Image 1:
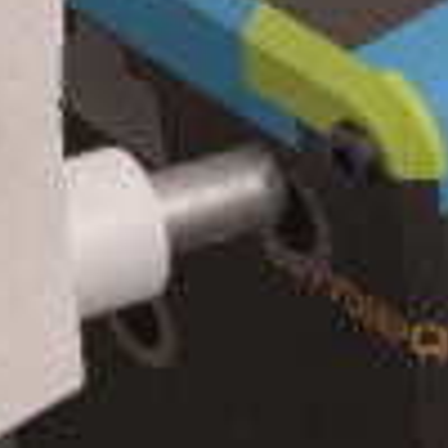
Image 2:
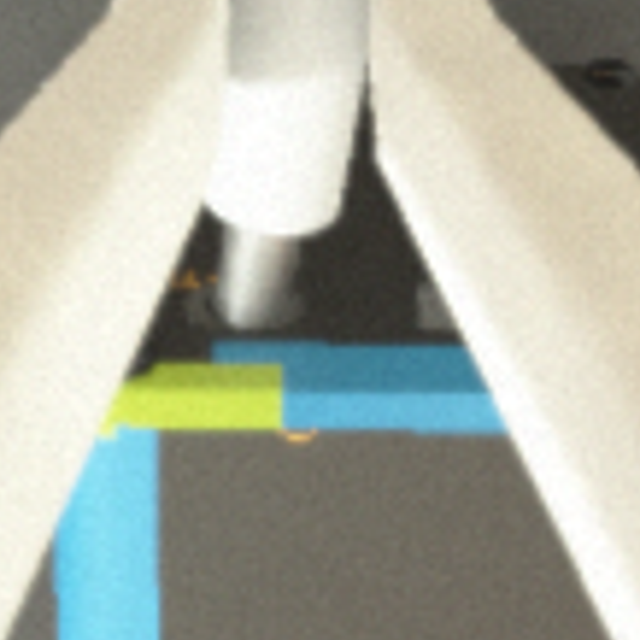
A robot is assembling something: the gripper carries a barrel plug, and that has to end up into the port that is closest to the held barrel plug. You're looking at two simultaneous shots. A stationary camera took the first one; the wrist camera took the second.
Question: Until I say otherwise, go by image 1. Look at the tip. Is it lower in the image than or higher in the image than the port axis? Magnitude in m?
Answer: 0.0023 m higher
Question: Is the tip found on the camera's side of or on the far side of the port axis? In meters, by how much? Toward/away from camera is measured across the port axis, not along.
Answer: 0.0015 m to the camera's side
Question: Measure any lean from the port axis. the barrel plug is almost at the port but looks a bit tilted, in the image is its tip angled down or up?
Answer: its tip is angled down.
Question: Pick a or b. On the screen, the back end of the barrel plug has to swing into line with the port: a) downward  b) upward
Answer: a
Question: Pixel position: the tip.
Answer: x=273, y=181
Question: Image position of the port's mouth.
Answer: x=287, y=213
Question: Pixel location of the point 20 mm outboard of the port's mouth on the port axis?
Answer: x=51, y=347
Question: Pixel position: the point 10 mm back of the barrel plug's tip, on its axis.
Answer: x=142, y=219
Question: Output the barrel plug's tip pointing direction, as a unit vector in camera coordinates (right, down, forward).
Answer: [0.87, -0.24, 0.42]
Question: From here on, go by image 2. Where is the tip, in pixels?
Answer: x=249, y=315
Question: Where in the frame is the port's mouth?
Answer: x=244, y=305
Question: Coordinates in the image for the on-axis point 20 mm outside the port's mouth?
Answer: x=243, y=62
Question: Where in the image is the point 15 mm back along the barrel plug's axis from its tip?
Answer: x=278, y=148
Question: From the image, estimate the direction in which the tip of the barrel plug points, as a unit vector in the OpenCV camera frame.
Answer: [-0.14, 0.91, 0.40]
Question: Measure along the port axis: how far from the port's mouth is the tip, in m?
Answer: 0.0005 m
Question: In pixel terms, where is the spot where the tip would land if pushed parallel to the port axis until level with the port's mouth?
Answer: x=249, y=322
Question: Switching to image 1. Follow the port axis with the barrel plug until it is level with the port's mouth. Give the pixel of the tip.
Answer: x=279, y=177
